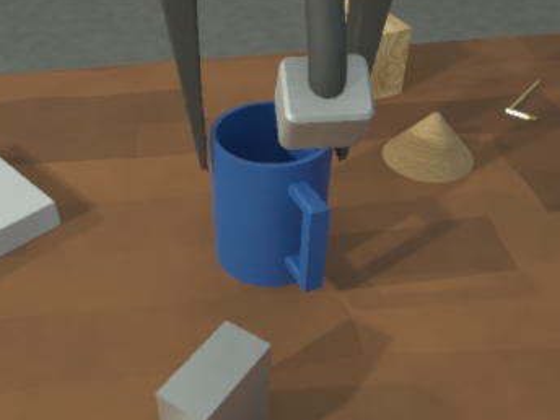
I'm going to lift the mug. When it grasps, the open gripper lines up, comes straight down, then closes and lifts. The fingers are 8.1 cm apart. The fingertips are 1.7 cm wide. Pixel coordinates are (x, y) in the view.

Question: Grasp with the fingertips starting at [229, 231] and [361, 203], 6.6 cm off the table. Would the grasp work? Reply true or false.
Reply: true
